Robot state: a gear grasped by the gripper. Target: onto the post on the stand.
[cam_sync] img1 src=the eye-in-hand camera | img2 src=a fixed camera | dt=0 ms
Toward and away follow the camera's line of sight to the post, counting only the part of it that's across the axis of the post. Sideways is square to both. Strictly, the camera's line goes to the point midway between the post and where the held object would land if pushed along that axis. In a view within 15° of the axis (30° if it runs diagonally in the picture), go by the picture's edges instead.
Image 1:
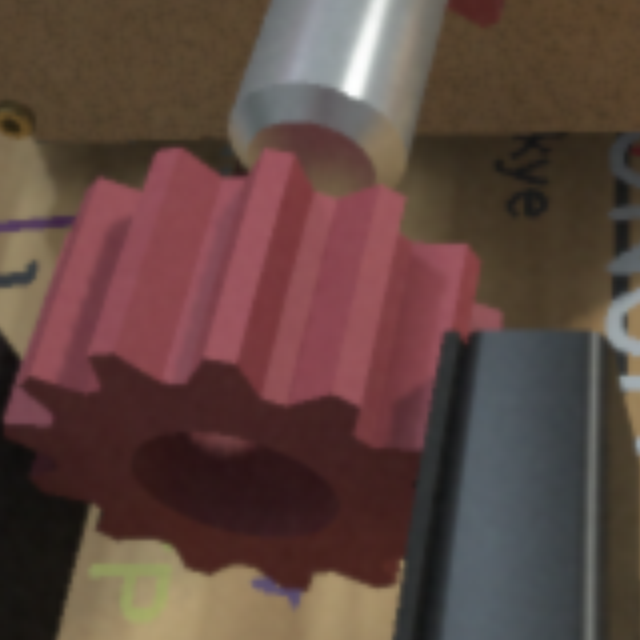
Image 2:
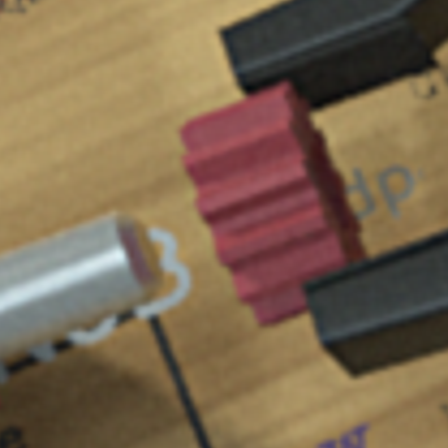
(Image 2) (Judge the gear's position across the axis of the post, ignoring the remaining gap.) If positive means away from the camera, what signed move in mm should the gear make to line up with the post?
-1 mm
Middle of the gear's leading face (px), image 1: (281, 295)
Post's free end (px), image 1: (310, 166)
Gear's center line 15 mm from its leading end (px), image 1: (234, 485)
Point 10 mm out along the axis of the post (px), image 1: (280, 277)
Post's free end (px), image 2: (149, 250)
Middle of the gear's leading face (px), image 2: (226, 225)
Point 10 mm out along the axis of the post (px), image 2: (218, 225)
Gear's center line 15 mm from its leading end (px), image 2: (328, 187)
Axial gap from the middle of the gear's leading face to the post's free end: 11 mm
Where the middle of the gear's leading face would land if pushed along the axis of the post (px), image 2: (151, 252)
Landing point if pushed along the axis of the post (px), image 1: (314, 174)
